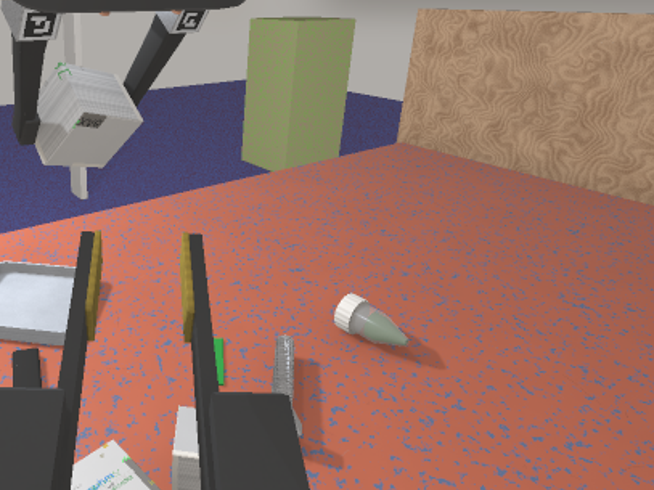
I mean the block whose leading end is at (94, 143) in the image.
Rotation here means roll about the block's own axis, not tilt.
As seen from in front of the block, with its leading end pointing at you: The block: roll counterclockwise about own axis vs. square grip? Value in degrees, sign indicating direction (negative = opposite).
-19
